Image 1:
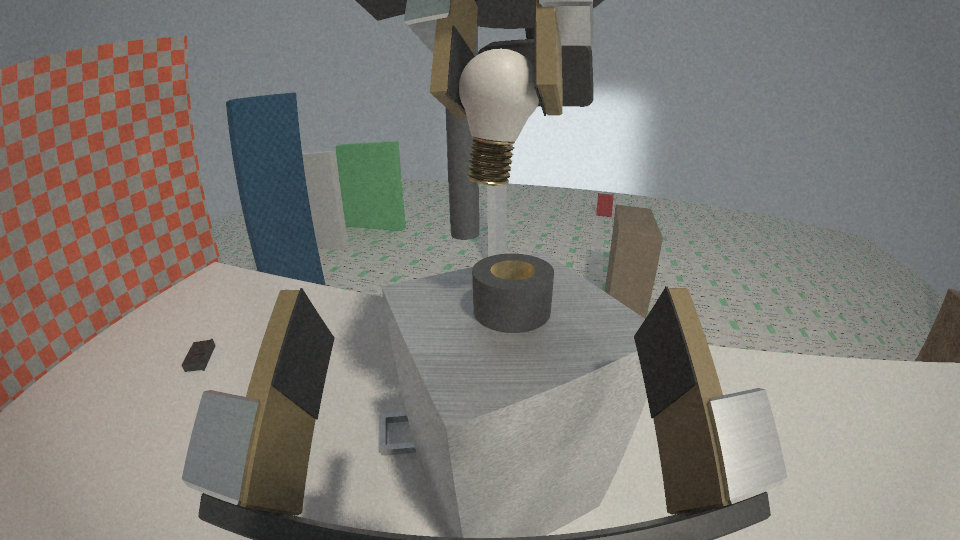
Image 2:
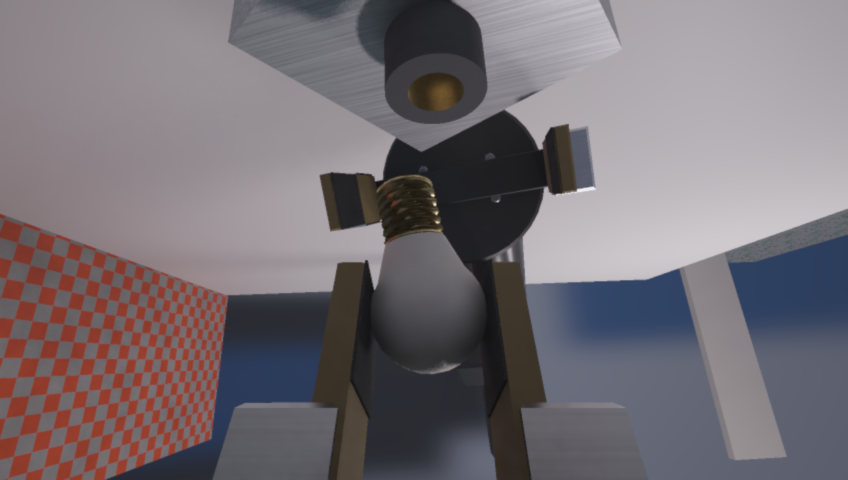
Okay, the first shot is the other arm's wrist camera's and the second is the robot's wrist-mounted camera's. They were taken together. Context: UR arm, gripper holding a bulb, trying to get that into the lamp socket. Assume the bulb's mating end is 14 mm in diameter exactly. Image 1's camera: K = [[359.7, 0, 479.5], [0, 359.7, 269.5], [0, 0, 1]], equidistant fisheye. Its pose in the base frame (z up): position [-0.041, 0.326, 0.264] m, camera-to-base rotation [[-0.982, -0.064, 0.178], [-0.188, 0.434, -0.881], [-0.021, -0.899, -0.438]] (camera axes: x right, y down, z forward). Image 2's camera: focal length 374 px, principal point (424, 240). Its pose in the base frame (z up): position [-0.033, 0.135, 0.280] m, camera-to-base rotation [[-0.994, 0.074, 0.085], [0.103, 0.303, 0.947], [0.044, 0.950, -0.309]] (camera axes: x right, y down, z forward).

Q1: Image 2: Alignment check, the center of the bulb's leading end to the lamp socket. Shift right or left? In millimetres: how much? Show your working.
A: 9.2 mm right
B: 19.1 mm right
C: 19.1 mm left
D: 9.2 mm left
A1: Leading end at (404, 188), lamp socket at (436, 93)
Gap along the axis ≈ 29.2 mm
Pushed straight in, it lands at (401, 87)
Its miss has a component of 34.5 px left
Scale that way ≈ 3.77 px/mm
Offset = 34.5 / 3.77 = 9.2 mm
So: A

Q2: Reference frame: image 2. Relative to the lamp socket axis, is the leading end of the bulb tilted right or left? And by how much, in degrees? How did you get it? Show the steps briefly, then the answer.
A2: Leading end at (404, 188)
30 mm back along its center line: (428, 314)
If it were straight, that would be at (408, 316)
The difference has a component of 20.6 px right
At about 4.7 px/mm, that's 20.6 / 4.7 = 4.4 mm
Its back end leans asin(4.4 / 30) = 8° that way, so its leading end points left
So: Left, 8°

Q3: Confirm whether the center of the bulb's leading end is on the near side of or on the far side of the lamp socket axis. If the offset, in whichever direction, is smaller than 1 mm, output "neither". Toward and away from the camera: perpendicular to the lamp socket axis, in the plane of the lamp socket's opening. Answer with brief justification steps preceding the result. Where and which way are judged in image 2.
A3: Image 2: leading end at (404, 188), lamp socket at (436, 93)
Image 1: leading end at (487, 180), lamp socket at (513, 269)
Let g be the gap along the axis, d the offset away from image 2's camera, and s the offset to the right in image 2
s ≈ -9.2 mm
In image 2 it looks 20.4 mm out along the axis: 0.77 g + 0.63 d + 0.03 s = 20.4
In image 1 it looks 28.3 mm out along the axis: 0.9 g - 0.43 d - 0.08 s = 28.3
Solving: g = 29.2 mm, d = -2.9 mm
So: Near side
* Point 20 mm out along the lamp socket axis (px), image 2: (440, 158)
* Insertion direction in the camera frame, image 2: [-0.04, -0.95, 0.31]
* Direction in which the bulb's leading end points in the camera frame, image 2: [-0.19, -0.93, 0.31]
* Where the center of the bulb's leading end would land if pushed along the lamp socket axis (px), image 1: (489, 263)

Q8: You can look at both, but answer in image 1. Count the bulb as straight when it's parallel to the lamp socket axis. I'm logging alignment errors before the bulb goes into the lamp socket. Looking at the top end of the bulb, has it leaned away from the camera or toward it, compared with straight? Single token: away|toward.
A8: toward

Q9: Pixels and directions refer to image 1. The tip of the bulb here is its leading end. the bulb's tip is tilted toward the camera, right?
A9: no
